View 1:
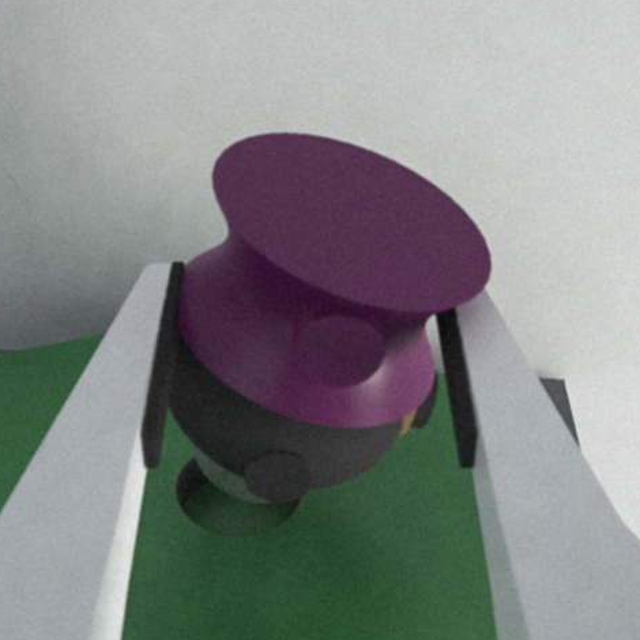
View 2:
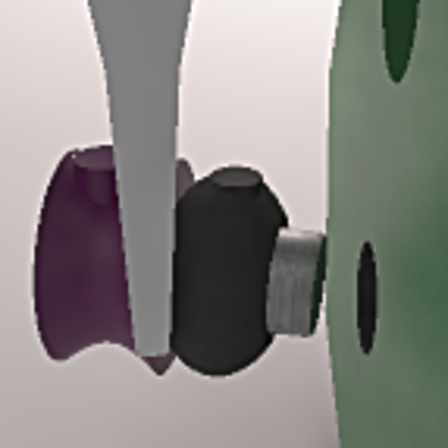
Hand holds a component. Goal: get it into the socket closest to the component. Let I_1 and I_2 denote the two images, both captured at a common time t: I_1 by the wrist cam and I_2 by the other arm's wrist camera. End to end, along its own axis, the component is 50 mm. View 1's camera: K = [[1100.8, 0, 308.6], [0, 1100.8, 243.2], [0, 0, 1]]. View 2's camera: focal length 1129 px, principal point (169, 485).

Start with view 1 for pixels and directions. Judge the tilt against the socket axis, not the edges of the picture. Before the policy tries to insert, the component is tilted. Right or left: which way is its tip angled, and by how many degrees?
Left, 17 degrees
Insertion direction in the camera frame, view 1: [-0.04, 0.83, 0.55]
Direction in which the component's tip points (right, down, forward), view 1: [-0.32, 0.79, 0.53]
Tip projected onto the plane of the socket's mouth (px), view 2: (365, 284)
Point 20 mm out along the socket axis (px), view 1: (239, 398)
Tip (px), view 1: (249, 457)
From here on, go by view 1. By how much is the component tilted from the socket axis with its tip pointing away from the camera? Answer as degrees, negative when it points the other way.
+1
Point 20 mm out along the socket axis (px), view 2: (262, 301)
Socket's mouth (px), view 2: (366, 298)
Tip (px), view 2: (319, 285)
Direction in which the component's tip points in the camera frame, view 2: [0.96, 0.15, -0.22]
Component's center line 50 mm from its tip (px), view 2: (72, 257)
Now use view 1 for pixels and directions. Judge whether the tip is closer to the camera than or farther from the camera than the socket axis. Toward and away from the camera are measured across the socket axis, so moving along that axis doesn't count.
Closer
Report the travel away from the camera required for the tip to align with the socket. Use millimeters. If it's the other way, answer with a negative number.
+2.1
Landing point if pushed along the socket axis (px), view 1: (249, 496)
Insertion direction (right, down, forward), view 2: [1.00, -0.03, 0.01]
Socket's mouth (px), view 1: (239, 487)
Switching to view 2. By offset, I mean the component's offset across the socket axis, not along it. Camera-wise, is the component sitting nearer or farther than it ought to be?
farther
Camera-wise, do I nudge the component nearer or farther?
nearer
